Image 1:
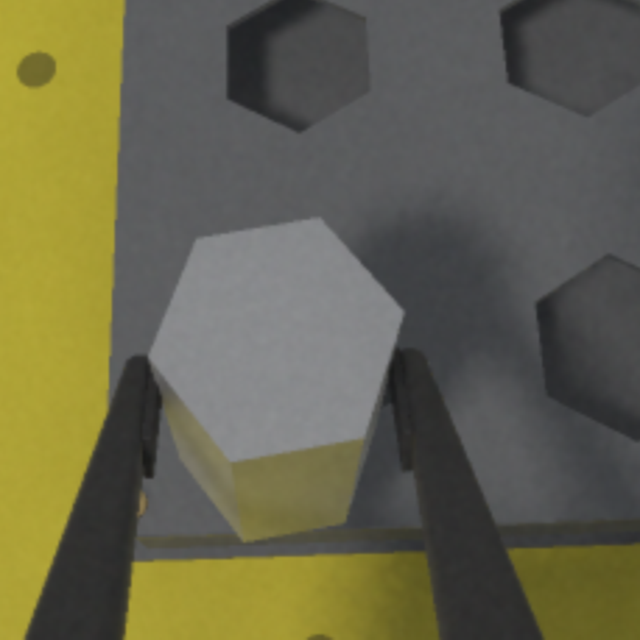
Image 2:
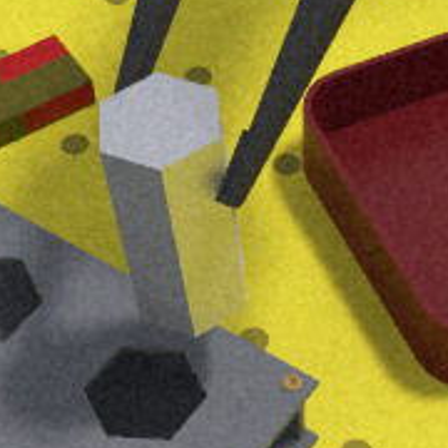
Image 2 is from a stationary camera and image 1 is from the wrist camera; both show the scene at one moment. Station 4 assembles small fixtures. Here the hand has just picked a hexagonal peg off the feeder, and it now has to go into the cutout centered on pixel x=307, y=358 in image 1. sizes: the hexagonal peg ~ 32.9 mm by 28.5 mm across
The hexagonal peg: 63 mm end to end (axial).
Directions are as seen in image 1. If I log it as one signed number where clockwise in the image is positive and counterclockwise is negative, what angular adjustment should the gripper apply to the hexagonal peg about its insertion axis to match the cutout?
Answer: -21°
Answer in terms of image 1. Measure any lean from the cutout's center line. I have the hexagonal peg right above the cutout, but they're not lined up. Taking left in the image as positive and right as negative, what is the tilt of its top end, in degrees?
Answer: -5°
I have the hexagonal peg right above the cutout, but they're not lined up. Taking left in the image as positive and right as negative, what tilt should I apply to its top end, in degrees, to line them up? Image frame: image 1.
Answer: 5°
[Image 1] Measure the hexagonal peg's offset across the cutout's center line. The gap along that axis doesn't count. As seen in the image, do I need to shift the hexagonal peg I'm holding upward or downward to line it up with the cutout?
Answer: upward
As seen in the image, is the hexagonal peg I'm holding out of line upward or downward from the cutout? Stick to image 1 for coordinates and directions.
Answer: downward
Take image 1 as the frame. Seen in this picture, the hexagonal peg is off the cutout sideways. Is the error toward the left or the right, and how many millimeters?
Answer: Toward the left, 3 mm
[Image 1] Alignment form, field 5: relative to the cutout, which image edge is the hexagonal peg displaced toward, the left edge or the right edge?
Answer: Left edge
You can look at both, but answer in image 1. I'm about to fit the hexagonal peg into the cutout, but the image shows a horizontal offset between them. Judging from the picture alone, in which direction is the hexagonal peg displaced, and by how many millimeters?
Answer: Left, 3 mm.
